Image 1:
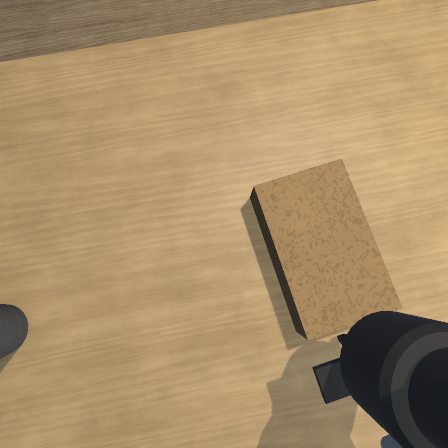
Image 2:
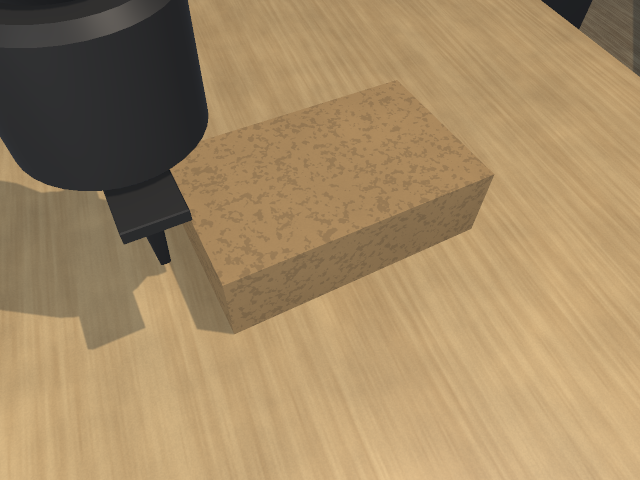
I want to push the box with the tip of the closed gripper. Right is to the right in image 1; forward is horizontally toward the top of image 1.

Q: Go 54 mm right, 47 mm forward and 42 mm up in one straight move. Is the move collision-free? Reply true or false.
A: false
